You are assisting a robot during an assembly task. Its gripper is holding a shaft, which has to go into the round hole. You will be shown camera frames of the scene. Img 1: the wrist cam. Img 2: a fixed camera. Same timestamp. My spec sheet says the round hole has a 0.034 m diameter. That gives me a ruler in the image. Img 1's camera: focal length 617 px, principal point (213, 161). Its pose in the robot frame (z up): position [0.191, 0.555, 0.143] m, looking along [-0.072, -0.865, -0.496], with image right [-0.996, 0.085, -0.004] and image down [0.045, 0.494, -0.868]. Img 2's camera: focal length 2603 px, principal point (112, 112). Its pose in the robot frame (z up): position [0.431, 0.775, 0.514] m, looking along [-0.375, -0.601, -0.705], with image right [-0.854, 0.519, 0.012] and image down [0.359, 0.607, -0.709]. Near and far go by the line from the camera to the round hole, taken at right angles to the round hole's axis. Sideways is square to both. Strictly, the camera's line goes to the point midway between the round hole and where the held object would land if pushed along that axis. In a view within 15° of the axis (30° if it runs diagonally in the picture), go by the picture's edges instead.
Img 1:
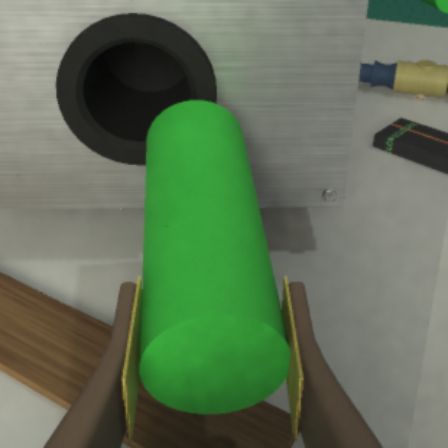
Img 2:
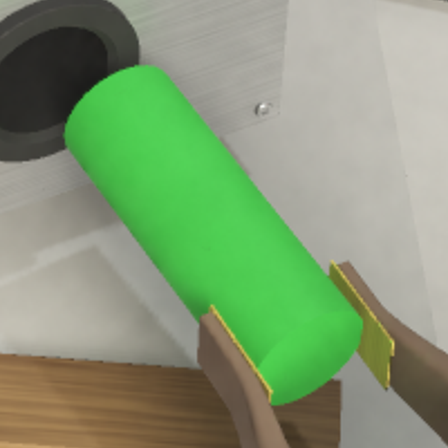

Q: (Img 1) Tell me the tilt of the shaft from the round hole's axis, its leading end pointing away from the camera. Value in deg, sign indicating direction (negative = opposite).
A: -3
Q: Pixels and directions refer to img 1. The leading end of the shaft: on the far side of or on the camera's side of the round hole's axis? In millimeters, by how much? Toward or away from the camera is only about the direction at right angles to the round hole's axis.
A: Far side, 12.5 mm
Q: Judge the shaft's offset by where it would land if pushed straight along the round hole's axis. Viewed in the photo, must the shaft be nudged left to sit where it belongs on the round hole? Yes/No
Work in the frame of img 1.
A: Yes
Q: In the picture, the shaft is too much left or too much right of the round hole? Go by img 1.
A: Too much right
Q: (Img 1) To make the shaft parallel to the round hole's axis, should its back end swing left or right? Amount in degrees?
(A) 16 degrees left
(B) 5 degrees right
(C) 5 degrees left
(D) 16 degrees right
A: C
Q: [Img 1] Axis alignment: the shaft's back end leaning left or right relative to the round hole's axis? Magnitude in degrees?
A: Right, 5 degrees
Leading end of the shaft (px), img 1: (195, 143)
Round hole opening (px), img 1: (136, 96)
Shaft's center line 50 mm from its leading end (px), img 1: (204, 246)
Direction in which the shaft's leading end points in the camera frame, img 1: [-0.07, -0.55, 0.83]
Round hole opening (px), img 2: (50, 85)
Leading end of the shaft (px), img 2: (118, 112)
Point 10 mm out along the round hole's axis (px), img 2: (67, 111)
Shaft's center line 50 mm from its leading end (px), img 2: (222, 248)
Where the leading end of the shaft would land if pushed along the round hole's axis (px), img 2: (115, 108)
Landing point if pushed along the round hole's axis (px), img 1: (195, 140)
